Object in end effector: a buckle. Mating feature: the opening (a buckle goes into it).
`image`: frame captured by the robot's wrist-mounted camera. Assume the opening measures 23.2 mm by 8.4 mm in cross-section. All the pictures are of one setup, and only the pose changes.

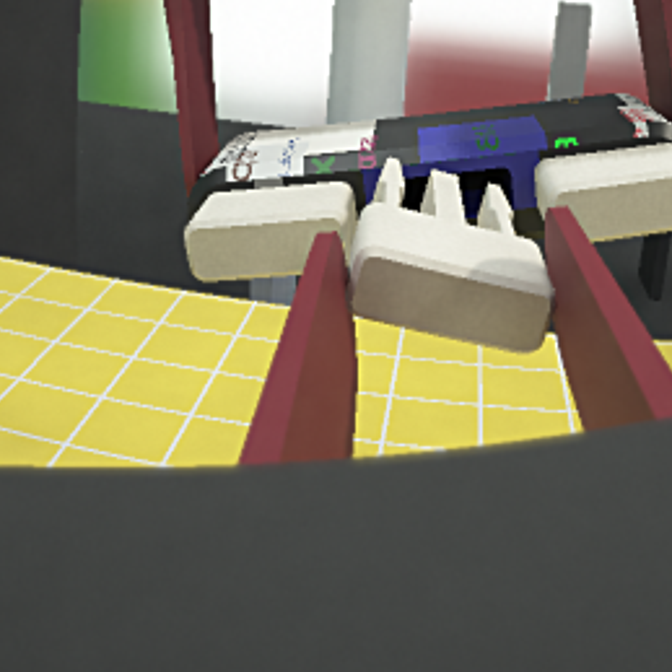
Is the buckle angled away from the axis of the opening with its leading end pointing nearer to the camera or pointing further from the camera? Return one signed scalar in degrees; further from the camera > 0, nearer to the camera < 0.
-2
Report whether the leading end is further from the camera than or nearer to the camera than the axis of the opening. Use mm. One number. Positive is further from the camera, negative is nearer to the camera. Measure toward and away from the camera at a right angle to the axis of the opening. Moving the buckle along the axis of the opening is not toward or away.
-2

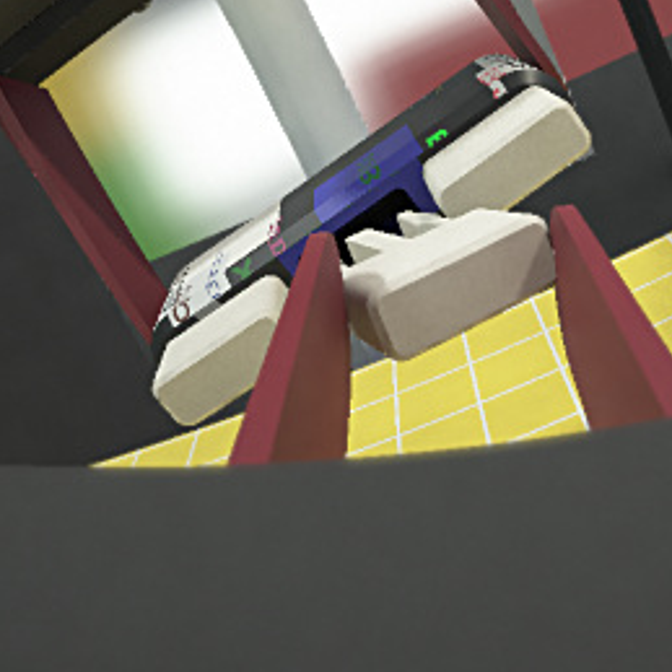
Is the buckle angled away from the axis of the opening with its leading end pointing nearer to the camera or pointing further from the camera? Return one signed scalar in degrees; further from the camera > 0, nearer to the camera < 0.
9
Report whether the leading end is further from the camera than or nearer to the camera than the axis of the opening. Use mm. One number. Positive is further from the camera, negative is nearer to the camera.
0

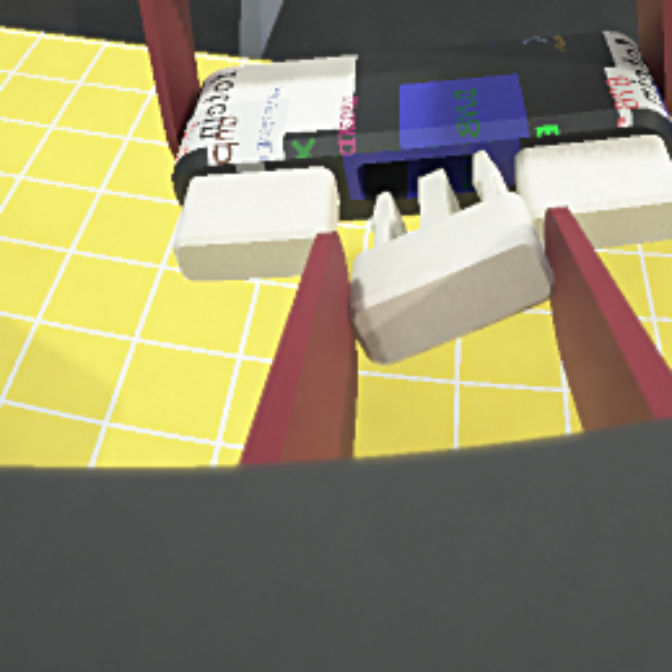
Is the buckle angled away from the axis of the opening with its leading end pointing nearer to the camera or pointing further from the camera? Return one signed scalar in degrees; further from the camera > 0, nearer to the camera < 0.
20
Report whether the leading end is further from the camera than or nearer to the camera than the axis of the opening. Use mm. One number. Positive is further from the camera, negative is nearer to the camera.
0

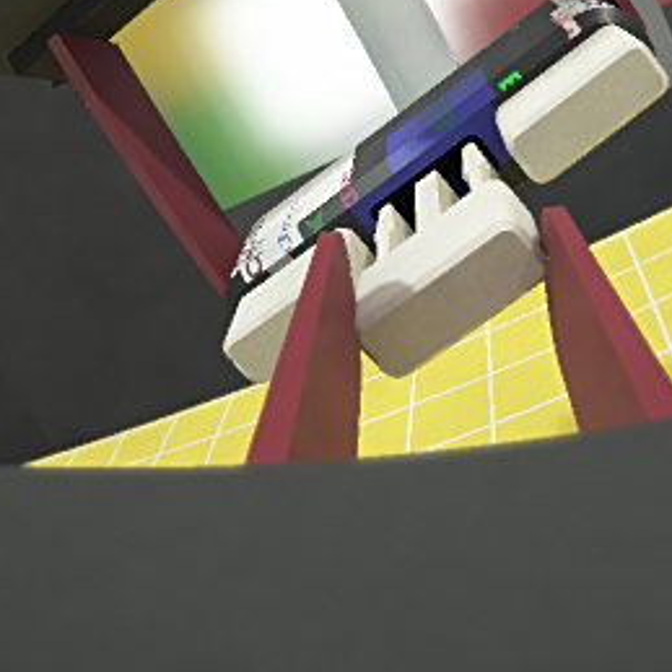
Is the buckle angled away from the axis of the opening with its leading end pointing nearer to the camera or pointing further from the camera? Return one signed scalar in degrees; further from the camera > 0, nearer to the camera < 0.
0
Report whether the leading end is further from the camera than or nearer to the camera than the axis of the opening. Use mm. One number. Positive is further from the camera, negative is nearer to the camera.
0

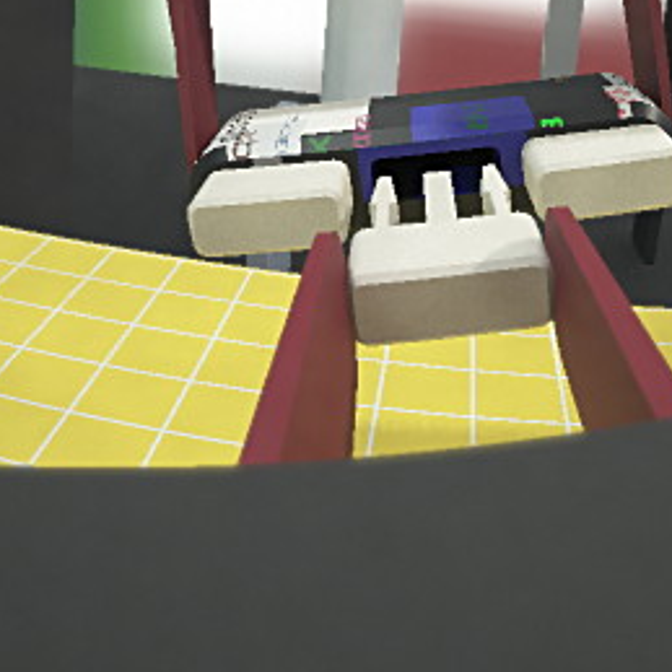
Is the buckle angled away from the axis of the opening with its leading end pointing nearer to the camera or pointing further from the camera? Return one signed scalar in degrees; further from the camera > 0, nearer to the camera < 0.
0
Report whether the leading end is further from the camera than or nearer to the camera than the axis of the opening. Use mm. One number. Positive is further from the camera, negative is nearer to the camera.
0

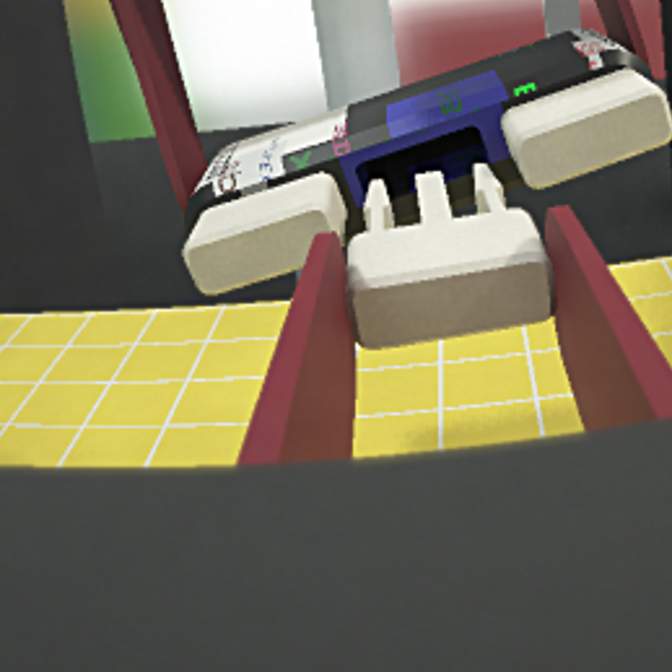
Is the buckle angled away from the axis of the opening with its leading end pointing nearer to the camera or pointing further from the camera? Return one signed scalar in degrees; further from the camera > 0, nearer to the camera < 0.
0
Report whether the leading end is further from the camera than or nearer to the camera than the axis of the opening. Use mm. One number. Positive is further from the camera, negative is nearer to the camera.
2

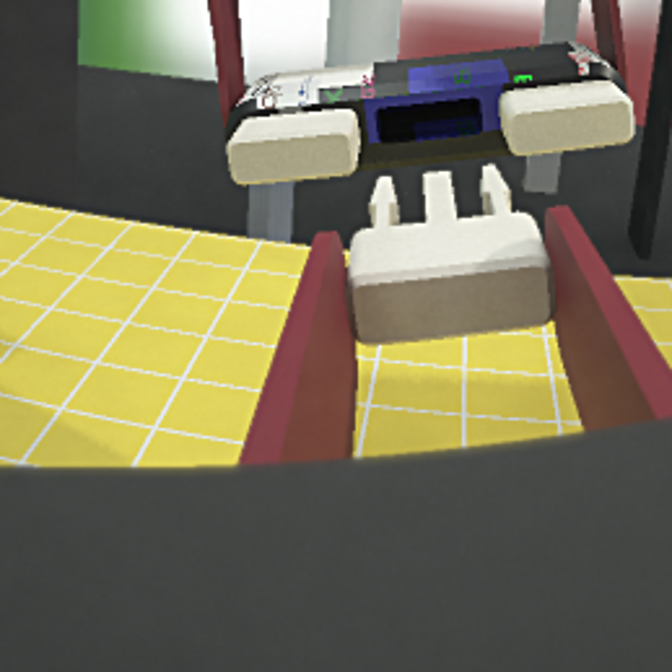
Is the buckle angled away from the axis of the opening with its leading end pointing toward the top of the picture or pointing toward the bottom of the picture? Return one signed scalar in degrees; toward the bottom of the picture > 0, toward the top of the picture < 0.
0
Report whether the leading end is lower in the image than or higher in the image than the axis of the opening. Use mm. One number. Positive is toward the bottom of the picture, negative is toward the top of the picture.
0

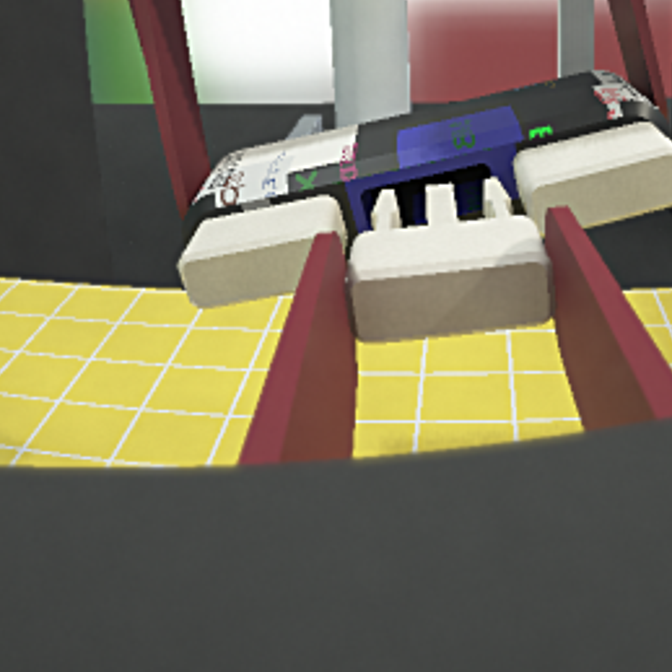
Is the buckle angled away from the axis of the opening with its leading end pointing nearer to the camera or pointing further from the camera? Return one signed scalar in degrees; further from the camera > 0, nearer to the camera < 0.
4
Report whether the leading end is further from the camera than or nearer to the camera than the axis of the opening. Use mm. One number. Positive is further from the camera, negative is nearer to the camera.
0
